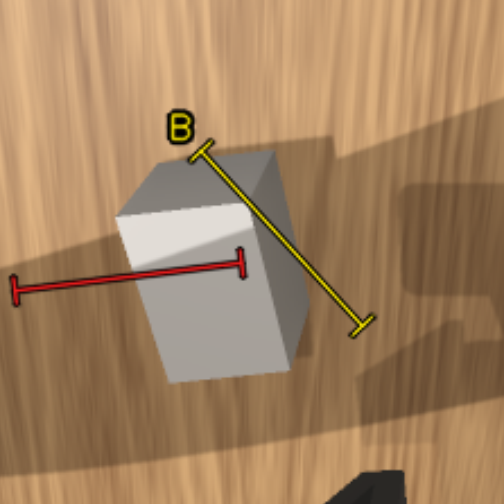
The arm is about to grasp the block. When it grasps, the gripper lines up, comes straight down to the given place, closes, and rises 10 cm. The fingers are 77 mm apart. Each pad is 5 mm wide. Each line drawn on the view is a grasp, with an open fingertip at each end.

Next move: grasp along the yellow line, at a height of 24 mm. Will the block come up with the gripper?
No.
